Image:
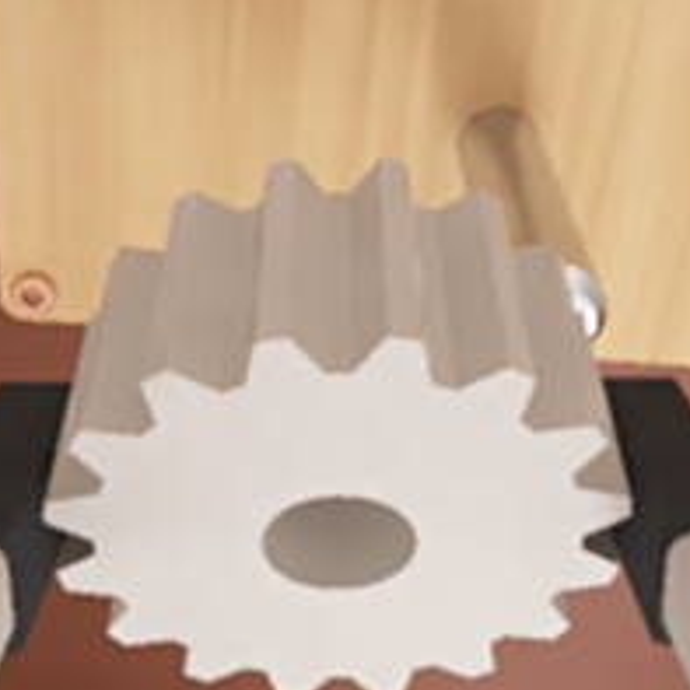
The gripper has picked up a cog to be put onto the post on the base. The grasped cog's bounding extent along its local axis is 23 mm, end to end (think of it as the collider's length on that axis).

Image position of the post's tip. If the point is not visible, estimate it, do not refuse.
x=554, y=323
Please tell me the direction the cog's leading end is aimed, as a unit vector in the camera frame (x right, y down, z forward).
[-0.02, -0.62, 0.79]
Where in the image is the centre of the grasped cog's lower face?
x=338, y=356
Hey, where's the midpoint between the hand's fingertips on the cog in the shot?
x=338, y=432
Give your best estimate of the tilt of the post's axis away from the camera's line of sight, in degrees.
34
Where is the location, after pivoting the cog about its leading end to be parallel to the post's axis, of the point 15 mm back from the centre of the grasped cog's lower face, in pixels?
x=339, y=451
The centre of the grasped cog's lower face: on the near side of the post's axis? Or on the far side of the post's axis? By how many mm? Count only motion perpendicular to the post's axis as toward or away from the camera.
4 mm to the near side
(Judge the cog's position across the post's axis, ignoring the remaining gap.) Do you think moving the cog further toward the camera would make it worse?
Yes
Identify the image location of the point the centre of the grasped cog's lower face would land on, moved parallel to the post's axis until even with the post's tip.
x=338, y=326
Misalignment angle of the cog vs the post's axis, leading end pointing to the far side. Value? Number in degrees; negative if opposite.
-11
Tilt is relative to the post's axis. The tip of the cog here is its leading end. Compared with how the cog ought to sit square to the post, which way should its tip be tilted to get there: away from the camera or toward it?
Away from the camera
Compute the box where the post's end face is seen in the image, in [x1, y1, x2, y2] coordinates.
[514, 288, 594, 357]
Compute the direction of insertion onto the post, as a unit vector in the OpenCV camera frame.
[-0.03, -0.46, 0.89]
